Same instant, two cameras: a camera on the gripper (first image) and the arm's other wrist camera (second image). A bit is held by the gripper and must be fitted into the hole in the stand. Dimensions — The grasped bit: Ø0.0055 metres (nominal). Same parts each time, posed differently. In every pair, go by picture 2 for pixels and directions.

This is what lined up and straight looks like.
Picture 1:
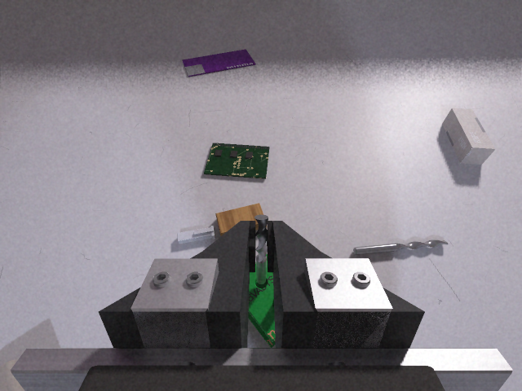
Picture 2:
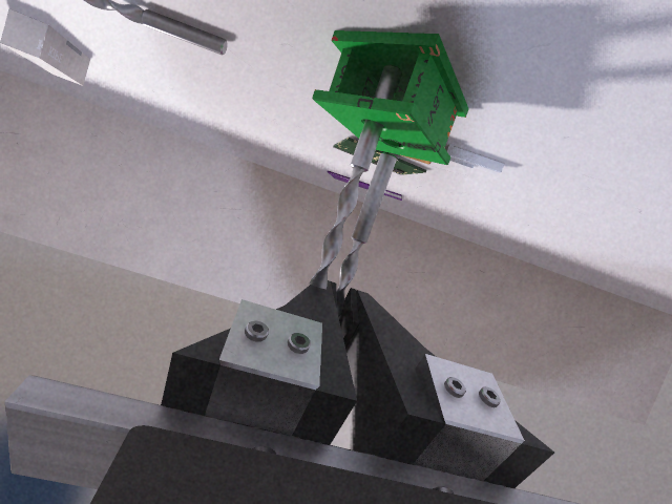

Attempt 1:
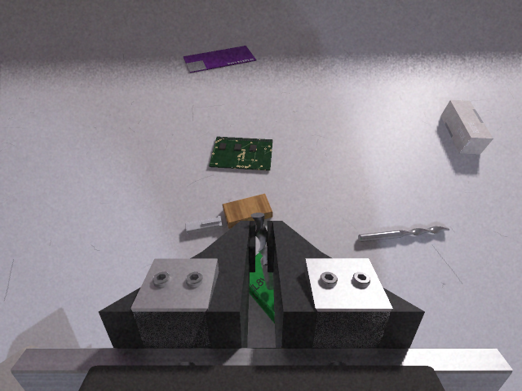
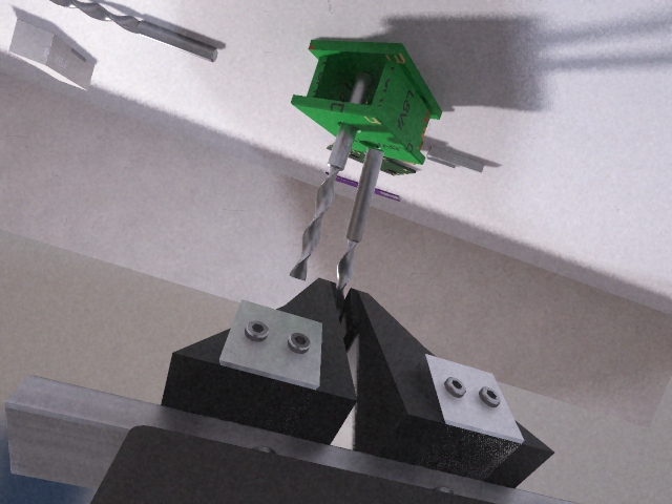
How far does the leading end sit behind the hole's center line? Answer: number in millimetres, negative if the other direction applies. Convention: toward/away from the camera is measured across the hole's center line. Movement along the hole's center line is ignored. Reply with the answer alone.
-11.7

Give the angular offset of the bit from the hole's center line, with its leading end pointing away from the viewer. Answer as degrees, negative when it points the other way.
-5

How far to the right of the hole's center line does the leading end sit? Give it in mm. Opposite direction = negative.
2.2
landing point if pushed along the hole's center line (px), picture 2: (379, 139)

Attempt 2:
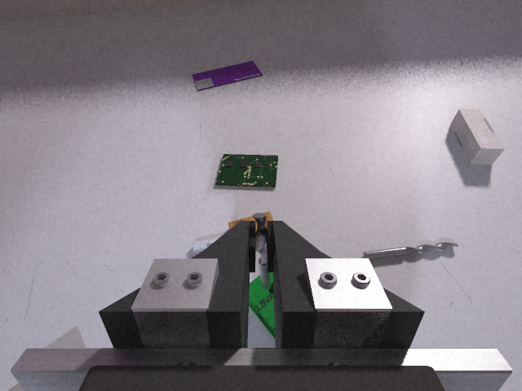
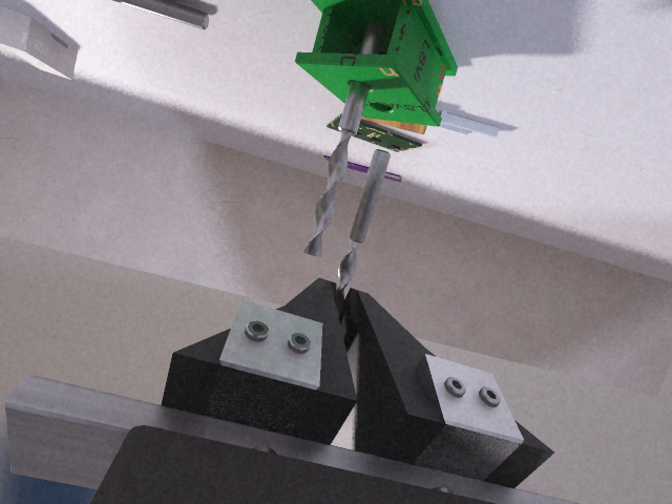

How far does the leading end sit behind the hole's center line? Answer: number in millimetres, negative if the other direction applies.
-2.0

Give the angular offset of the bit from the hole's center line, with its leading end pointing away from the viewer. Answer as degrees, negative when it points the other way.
-2

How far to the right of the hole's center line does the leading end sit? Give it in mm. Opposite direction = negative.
4.2
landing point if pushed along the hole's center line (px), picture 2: (395, 109)

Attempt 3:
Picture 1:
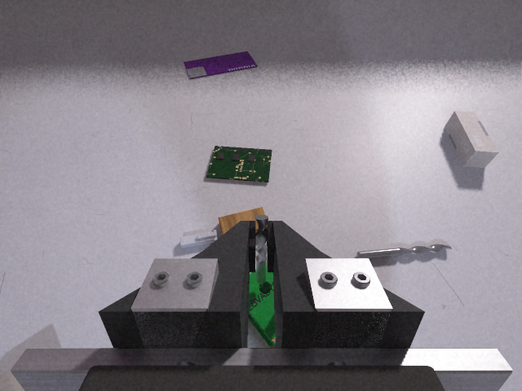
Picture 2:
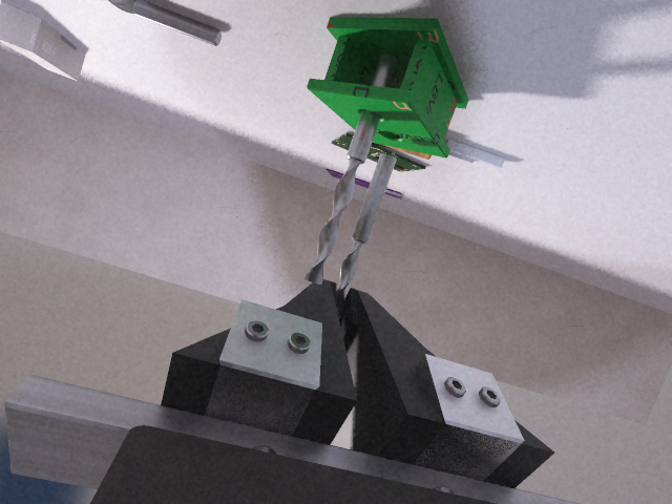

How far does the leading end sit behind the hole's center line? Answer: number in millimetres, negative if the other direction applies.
3.1

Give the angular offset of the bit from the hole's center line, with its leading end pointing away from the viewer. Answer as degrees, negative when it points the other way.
0

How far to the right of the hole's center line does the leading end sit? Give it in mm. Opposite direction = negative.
1.5
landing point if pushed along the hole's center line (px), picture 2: (394, 140)
